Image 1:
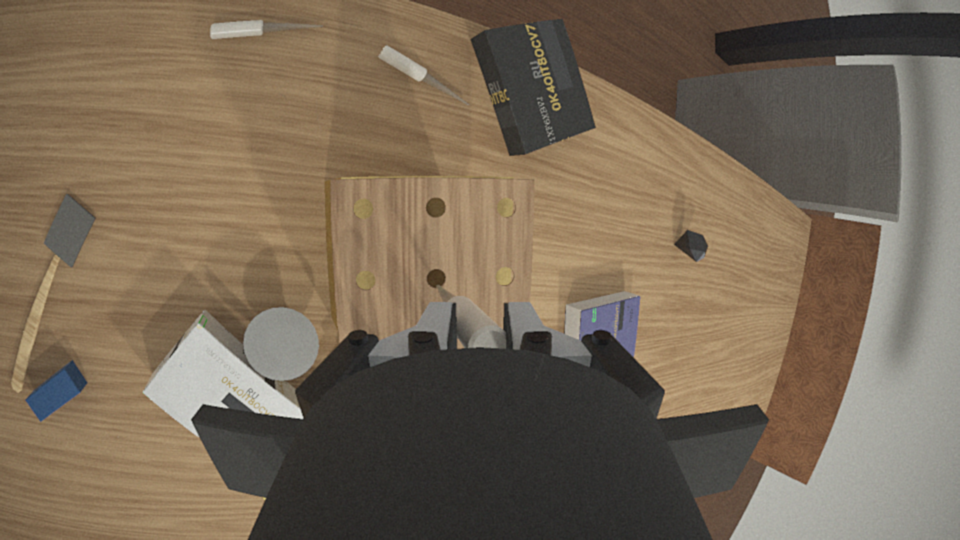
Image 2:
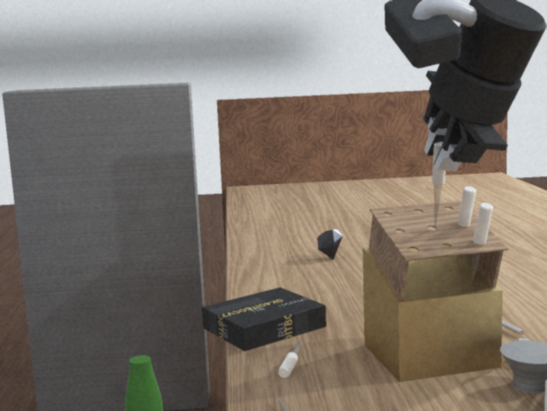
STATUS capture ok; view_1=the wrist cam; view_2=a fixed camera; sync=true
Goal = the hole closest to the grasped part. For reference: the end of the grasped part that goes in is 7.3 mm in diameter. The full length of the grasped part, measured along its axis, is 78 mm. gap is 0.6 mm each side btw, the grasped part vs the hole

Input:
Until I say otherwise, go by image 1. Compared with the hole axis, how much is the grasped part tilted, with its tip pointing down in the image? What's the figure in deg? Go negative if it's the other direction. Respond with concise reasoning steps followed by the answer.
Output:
Tip at (437, 286)
50 mm back along its center line: (464, 317)
If it were straight, that would be at (451, 325)
The difference has a component of 6.7 px up in the image
At about 3.04 px/mm, that's 6.7 / 3.04 = 2.2 mm
Its tail end leans asin(2.2 / 50) = 3° that way, so its tip points down in the image
=> 3
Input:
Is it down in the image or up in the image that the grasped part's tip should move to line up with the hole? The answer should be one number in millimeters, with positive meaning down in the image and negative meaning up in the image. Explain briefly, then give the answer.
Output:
Tip at (437, 286), hole at (436, 278)
Gap along the axis ≈ 0.7 mm
Pushed straight in, it lands at (437, 286)
Its miss has a component of 7.4 px down in the image
Scale that way ≈ 2.27 px/mm
Offset = 7.4 / 2.27 = 3.3 mm
=> -3.3
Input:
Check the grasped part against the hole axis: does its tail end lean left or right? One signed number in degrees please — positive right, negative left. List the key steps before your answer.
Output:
Tip at (437, 286)
50 mm back along its center line: (464, 317)
If it were straight, that would be at (451, 325)
The difference has a component of 12.7 px right
At about 3.2 px/mm, that's 12.7 / 3.2 = 4.0 mm
Its tail end leans asin(4.0 / 50) = 5° that way, so its tip points left
=> 5
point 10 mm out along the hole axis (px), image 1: (438, 284)
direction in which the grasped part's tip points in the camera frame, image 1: [-0.26, -0.15, 0.95]
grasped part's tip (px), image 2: (435, 226)
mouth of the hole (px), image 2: (431, 227)
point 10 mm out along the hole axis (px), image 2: (433, 218)
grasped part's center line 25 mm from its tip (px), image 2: (436, 200)
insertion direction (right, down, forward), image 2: [-0.03, 0.88, 0.48]
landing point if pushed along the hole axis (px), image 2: (435, 227)
